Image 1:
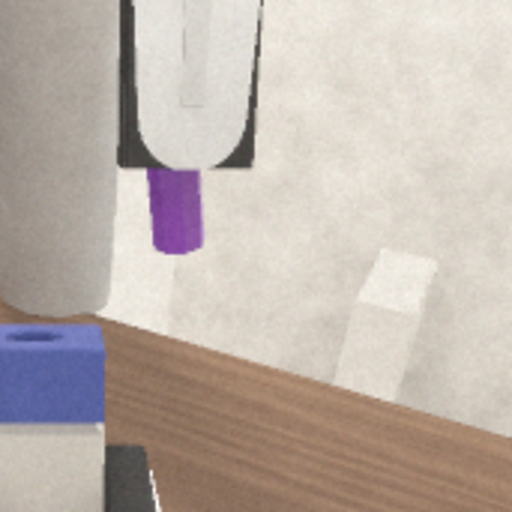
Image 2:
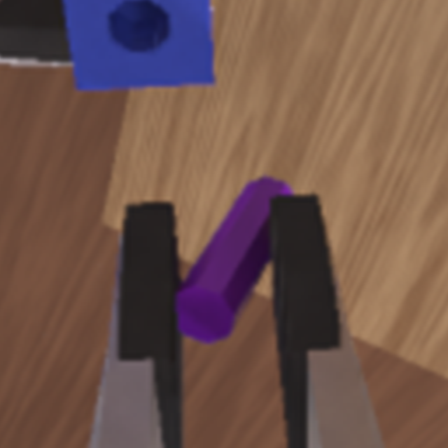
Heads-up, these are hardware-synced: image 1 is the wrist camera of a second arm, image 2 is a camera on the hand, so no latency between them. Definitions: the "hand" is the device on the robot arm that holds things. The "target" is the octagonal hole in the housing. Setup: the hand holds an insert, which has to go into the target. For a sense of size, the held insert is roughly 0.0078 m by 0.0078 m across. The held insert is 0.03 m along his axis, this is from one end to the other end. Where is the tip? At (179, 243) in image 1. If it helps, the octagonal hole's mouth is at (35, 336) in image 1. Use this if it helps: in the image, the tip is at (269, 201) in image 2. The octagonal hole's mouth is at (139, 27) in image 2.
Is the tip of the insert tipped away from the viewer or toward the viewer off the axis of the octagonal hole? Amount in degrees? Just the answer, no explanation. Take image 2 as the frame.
Away, 8°

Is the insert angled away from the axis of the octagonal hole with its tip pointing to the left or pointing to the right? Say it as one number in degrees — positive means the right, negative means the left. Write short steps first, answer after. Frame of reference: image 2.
Tip at (269, 201)
20 mm back along its center line: (227, 273)
If it were straight, that would be at (280, 293)
The difference has a component of 52.4 px to the left
At about 7.8 px/mm, that's 52.4 / 7.8 = 6.7 mm
Its rear end leans asin(6.7 / 20) = 20° that way, so its tip points to the right
So: +20

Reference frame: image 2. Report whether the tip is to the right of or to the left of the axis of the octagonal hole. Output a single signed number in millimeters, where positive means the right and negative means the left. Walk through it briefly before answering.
Tip at (269, 201), octagonal hole at (139, 27)
Gap along the axis ≈ 12.0 mm
Pushed straight in, it lands at (264, 154)
Its miss has a component of 120.0 px to the right
Scale that way ≈ 6.9 px/mm
Offset = 120.0 / 6.9 = 17.4 mm
So: +17.4

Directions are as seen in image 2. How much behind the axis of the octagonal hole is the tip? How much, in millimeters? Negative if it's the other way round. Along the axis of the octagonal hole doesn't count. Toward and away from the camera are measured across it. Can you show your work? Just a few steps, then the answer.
Image 2: tip at (269, 201), octagonal hole at (139, 27)
Image 1: tip at (179, 243), octagonal hole at (35, 336)
Let g be the gap along the axis, d the offset away from image 2's camera, and s the offset to the right in image 2
s ≈ 17.4 mm
In image 2 it looks 23.2 mm out along the axis: 0.46 g + 0.88 d - 0.11 s = 23.2
In image 1 it looks 14.6 mm out along the axis: 0.98 g - 0.01 d + 0.18 s = 14.6
Solving: g = 11.9 mm, d = 22.3 mm
So: +22.3
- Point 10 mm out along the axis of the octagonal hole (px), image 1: (34, 267)
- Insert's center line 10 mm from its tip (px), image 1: (174, 183)
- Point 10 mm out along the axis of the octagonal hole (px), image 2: (137, 62)
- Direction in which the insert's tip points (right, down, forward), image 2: [0.28, -0.47, 0.83]
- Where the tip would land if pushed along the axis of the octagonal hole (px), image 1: (176, 317)

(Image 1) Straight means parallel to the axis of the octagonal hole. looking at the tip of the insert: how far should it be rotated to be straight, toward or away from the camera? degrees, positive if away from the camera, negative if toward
-20°

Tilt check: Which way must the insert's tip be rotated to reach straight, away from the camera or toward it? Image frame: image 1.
The tip must be rotated 20° toward the camera.

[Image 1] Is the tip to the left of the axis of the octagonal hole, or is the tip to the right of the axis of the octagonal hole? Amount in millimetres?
Right, 21.9 mm

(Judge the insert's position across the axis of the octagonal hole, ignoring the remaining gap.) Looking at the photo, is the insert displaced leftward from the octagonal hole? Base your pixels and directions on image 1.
No
